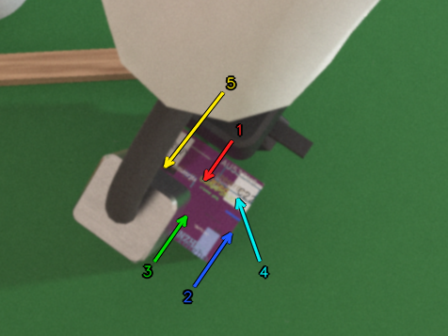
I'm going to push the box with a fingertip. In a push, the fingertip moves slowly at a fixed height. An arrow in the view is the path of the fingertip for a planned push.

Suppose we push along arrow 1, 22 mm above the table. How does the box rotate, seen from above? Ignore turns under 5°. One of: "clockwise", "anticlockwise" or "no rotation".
no rotation
